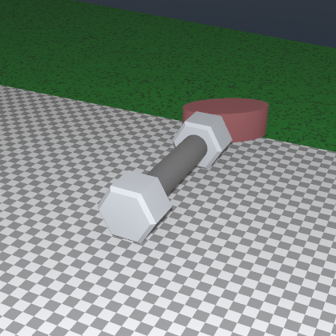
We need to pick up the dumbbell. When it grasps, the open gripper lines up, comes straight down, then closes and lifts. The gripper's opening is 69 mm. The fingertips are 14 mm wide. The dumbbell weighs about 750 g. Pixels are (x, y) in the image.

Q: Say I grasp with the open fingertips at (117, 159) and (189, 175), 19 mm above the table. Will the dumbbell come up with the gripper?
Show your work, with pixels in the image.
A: Way in: clear.
The fingers overlap it by 15 mm from their tips.
Width at the pads: 24 mm
Once gripped, the pads press on it head-on.
Weight: about 750 g
Center of mass: (171, 169), 3 mm horizontally from the middle of where it's gripped
The pads can hold that.
Answer: Yes
